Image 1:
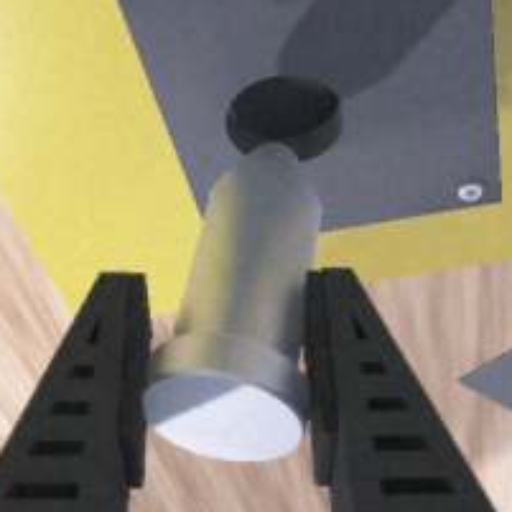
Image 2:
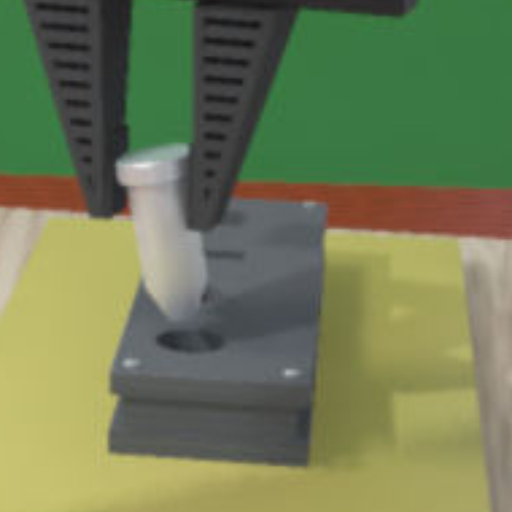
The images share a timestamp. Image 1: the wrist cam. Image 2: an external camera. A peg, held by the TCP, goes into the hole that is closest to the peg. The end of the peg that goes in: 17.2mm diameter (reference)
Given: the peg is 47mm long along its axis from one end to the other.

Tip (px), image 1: [275, 158]
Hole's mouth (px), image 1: [285, 122]
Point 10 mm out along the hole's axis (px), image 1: [288, 164]
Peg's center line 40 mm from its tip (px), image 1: [229, 375]
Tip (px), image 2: [182, 318]
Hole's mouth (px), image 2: [190, 340]
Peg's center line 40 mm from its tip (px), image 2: [158, 177]
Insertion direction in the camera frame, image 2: [-0.01, 0.98, 0.22]
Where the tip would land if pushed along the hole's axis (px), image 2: [182, 341]
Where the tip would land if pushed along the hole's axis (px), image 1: [273, 129]
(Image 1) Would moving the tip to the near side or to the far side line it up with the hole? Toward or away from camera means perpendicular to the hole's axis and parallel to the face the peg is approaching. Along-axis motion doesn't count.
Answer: Near side
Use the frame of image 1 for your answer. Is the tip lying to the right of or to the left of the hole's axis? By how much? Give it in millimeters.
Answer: Left, 2.1 mm
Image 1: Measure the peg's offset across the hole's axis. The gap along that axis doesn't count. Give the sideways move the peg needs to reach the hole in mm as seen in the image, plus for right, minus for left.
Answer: +2.1 mm
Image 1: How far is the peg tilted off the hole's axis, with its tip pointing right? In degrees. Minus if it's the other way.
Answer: 11.4
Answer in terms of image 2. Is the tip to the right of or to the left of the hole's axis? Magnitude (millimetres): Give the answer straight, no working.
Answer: Left, 2.3 mm
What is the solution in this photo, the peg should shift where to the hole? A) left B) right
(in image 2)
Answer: B
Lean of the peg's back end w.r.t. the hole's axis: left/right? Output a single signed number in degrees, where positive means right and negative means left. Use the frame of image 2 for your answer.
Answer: -11.3
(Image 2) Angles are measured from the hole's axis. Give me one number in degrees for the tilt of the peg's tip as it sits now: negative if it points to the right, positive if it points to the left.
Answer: -11.3°
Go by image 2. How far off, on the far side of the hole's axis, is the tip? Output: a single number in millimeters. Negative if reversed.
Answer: -1.0
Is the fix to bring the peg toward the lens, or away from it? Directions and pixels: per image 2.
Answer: Away from the lens, 1.0 mm.
